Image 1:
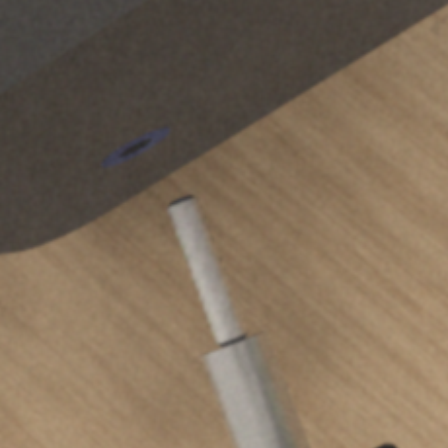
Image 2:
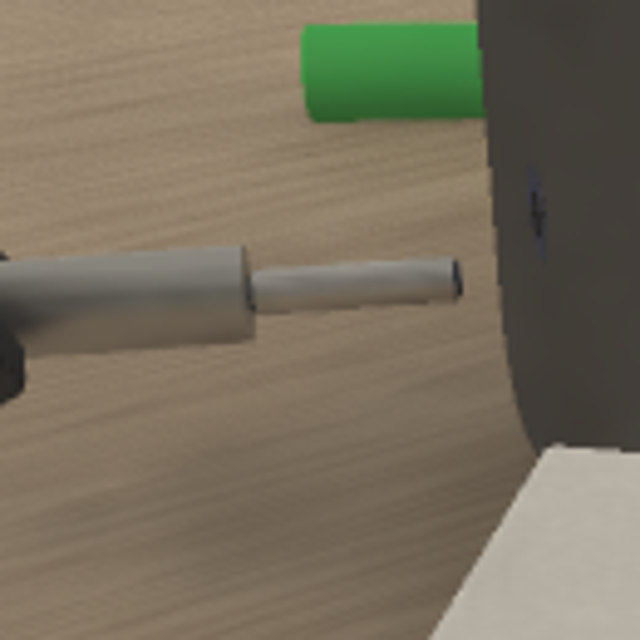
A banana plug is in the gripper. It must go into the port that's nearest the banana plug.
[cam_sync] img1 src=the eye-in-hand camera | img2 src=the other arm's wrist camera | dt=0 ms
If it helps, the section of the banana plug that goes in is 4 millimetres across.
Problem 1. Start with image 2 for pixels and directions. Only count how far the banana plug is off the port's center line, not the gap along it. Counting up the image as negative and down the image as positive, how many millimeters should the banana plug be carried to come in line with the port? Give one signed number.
-4.9 mm
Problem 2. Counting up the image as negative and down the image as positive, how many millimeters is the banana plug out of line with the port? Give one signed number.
+4.9 mm
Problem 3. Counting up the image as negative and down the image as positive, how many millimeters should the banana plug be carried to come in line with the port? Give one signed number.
-4.9 mm
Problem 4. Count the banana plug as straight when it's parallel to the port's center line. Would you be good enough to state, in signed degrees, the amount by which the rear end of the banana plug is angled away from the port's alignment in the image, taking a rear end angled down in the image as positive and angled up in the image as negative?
-2°
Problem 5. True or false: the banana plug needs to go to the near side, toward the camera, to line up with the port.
True
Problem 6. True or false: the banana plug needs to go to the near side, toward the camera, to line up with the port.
True
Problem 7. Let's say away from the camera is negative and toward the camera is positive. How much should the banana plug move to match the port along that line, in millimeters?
+1.4 mm
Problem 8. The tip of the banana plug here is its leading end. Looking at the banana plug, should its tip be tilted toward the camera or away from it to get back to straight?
away
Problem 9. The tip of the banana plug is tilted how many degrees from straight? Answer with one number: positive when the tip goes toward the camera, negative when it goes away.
+9°
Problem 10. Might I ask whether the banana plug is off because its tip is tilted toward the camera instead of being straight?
Yes
